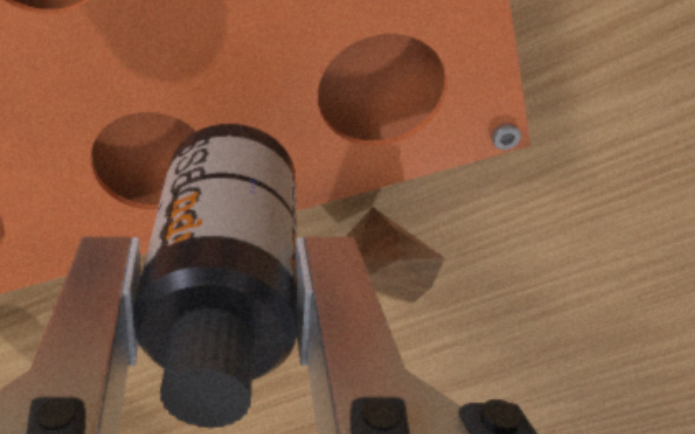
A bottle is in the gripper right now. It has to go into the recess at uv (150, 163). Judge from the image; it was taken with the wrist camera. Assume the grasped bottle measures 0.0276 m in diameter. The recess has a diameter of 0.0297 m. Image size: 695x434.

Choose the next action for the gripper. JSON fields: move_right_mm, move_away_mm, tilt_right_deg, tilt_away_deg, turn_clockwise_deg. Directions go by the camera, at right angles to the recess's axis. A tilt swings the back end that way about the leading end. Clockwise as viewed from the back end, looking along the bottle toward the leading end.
{"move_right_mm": -19.1, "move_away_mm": 11.3, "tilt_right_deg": 5, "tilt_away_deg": 1, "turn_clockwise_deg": 0}
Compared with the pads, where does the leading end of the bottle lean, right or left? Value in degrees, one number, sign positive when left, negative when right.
-5
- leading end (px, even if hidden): (232, 173)
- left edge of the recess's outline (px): (90, 160)
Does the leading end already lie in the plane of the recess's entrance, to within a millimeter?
no
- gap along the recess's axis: 17.7 mm
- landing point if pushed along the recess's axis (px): (231, 129)
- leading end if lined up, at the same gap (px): (144, 208)
